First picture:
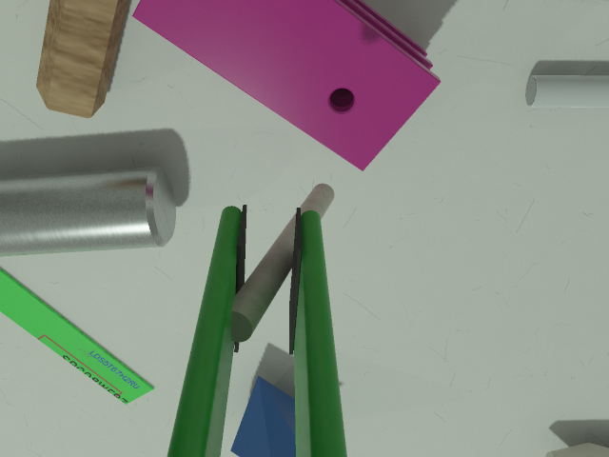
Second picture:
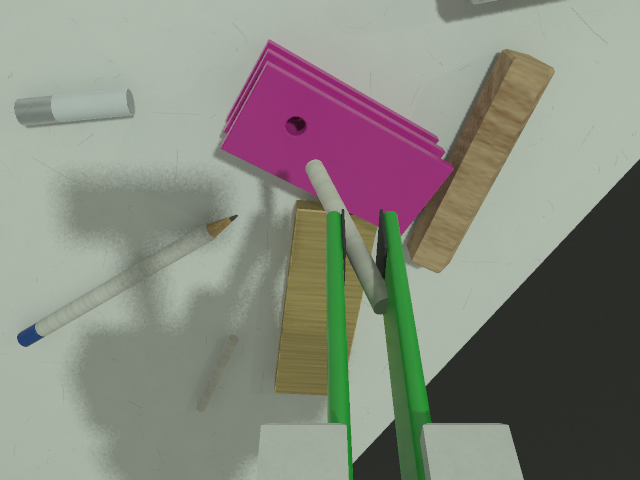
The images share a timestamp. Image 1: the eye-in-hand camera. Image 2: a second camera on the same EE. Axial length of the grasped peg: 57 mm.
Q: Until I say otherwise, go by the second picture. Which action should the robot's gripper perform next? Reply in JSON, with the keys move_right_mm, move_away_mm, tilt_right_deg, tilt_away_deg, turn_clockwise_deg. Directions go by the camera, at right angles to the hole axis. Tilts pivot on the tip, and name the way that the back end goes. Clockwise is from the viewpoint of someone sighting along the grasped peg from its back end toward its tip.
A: {"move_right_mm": -5.0, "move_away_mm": 6.2, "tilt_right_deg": -13, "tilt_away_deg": -9, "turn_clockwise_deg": 0}
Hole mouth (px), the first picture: (341, 100)
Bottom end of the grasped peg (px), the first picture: (323, 194)
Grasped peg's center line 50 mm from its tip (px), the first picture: (252, 301)
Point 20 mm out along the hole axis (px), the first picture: (343, 128)
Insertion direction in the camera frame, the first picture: [0.03, -0.55, 0.83]
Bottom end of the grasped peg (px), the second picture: (314, 167)
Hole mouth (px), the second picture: (295, 126)
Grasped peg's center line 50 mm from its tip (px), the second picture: (373, 284)
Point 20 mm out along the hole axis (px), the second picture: (296, 150)
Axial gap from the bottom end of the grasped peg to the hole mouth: 45.1 mm
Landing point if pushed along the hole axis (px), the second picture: (308, 110)
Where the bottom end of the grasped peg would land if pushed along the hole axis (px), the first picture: (324, 119)

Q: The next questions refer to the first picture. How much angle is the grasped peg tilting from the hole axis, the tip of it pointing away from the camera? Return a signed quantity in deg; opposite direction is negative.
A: 10

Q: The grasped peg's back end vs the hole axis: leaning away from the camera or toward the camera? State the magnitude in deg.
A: Toward, 10°
